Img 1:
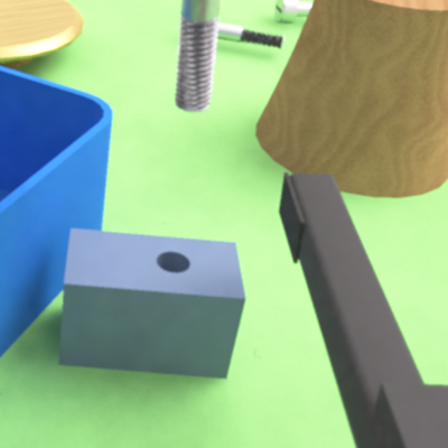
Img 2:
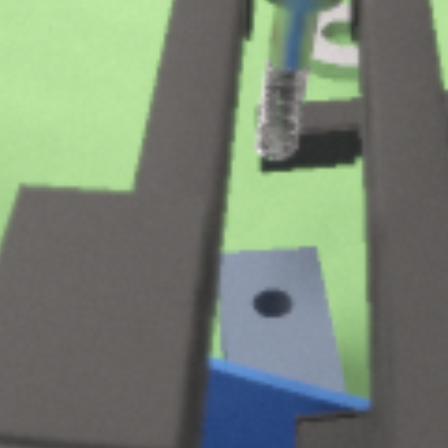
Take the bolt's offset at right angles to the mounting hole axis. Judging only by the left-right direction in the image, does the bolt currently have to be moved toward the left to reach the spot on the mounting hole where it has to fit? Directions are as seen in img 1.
No
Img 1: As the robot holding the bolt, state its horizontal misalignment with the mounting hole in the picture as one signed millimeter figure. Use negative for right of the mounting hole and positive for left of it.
+1.5 mm
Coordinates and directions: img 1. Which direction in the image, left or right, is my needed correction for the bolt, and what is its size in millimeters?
Right, 1.5 mm
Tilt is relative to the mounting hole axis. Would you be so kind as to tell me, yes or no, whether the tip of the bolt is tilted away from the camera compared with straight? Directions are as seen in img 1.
Yes
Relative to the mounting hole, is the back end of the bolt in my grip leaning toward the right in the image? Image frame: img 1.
No
